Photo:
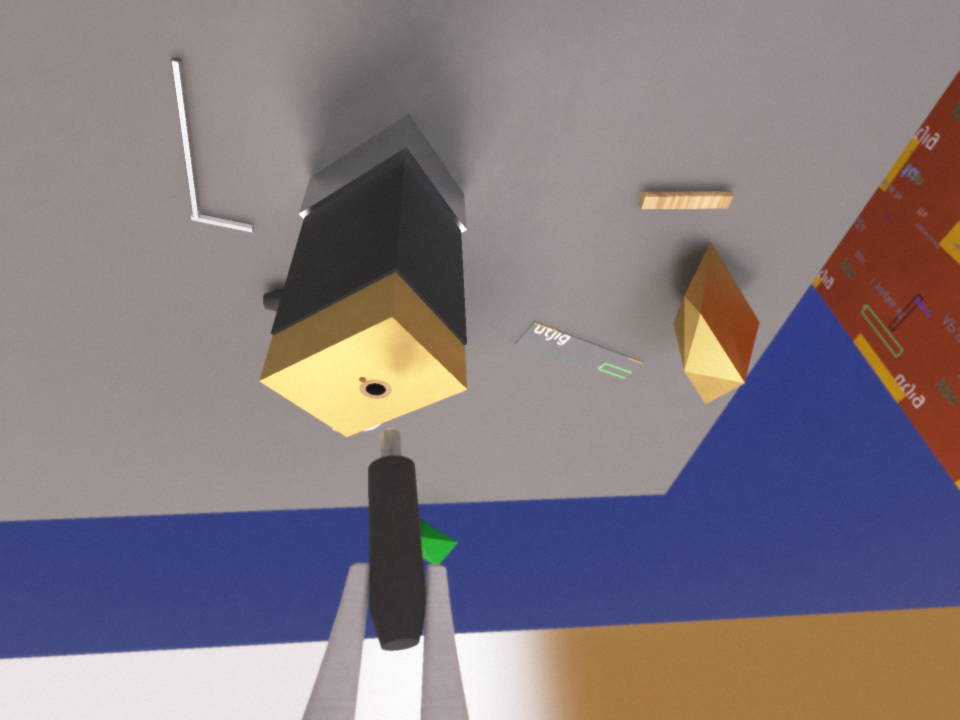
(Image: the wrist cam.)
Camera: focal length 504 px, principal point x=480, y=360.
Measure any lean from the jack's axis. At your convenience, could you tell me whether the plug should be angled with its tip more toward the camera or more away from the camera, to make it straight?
Toward
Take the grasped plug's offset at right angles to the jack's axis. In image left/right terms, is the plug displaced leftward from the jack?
No
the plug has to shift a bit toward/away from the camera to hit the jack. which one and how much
away, 2.8 mm
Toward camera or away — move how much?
2.8 mm away from the camera.
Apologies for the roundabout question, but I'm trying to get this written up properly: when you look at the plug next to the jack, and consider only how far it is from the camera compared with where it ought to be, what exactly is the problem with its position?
It's too close to the camera
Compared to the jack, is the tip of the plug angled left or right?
Left.
